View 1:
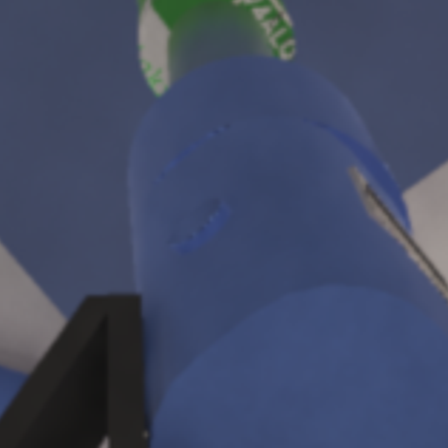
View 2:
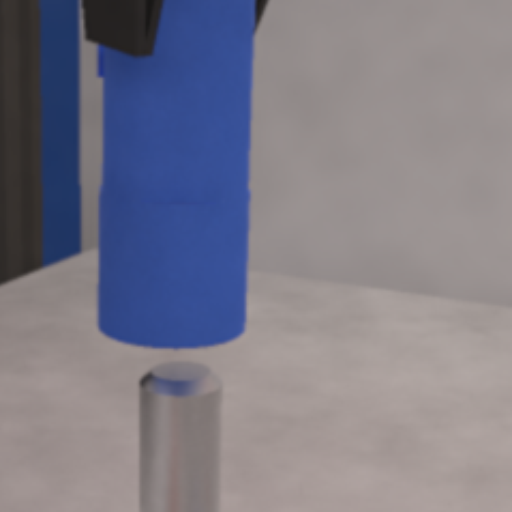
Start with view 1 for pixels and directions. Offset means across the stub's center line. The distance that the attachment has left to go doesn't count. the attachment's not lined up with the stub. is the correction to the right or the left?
to the left
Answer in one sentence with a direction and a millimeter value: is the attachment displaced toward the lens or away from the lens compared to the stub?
It is displaced 2.0 mm toward the lens.
